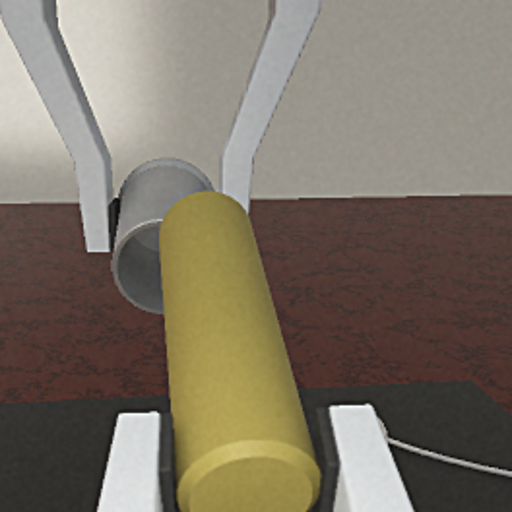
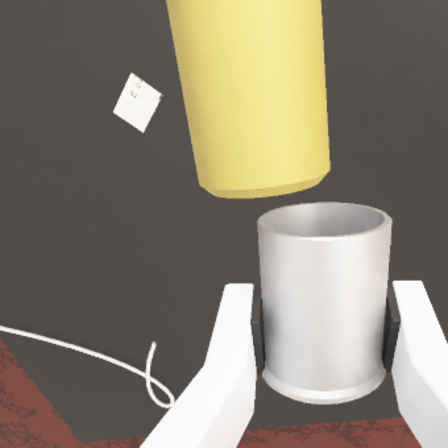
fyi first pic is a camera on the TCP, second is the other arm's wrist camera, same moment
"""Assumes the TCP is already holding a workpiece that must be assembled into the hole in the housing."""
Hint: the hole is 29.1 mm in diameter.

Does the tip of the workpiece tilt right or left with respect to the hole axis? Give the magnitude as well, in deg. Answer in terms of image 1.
4 deg left
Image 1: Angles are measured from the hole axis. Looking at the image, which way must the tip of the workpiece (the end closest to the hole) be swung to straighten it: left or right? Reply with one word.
right
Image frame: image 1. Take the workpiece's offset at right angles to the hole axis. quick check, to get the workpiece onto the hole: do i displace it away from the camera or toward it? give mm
away from the camera, 17.9 mm
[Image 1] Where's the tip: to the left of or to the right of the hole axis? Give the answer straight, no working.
right
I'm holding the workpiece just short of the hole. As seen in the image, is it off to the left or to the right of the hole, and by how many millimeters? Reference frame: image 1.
To the right, 11.9 mm
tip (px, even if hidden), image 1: (204, 233)
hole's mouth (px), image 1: (163, 270)
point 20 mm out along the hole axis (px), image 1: (161, 305)
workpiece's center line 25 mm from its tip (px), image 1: (212, 280)
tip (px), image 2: (265, 185)
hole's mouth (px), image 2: (323, 217)
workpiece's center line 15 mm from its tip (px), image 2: (256, 102)
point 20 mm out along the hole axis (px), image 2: (324, 129)
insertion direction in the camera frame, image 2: [0.03, 0.89, 0.46]
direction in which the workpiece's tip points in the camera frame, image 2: [0.10, 0.89, 0.45]
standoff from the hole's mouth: 11.7 mm
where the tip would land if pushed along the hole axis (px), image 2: (268, 241)
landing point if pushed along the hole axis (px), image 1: (204, 215)
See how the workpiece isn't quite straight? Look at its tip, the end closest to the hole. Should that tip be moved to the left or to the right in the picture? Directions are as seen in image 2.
Left
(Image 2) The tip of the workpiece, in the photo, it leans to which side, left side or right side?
right
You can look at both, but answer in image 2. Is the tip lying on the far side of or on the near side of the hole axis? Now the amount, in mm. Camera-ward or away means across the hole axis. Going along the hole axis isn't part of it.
17.4 mm to the near side
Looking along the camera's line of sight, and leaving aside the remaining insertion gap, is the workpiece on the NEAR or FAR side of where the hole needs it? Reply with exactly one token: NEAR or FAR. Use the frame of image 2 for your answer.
NEAR
